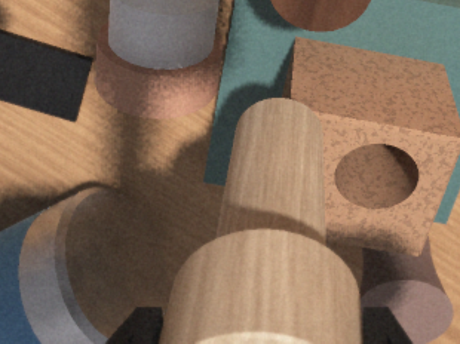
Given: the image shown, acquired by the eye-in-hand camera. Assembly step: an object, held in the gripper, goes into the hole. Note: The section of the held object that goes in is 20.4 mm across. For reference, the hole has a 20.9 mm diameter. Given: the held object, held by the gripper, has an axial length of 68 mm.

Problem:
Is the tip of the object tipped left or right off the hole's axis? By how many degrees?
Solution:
Left, 1 degree
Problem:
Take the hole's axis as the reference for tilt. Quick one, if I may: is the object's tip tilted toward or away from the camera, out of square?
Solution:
Away
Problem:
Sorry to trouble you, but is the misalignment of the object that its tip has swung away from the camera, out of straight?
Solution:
Yes
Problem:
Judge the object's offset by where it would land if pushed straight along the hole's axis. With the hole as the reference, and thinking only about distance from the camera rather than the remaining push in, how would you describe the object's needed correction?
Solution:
Further from the camera
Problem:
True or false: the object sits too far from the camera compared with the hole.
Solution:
False
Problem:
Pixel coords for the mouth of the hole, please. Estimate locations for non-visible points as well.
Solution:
(376, 177)
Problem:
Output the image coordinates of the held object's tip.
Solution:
(279, 135)
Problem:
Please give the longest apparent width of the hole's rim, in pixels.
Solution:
84 px
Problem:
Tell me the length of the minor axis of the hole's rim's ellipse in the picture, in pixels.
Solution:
65 px
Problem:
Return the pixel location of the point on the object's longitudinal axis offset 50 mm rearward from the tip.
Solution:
(265, 312)
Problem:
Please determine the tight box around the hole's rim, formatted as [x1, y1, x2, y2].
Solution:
[334, 143, 418, 208]
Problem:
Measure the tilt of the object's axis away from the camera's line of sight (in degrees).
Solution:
34 degrees
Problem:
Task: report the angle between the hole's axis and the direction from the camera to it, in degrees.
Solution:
42 degrees
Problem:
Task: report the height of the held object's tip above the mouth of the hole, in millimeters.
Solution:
4.1 mm
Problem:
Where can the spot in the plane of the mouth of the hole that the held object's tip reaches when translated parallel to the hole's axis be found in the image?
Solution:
(280, 124)
